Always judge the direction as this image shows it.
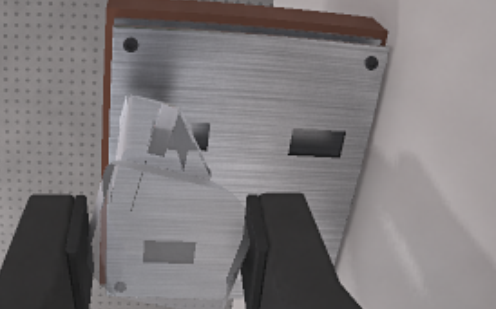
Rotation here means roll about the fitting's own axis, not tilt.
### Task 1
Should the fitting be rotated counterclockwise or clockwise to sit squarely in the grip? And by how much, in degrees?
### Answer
counterclockwise, 17 degrees
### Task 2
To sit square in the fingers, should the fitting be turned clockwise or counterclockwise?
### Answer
counterclockwise
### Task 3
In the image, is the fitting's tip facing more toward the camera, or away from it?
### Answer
away
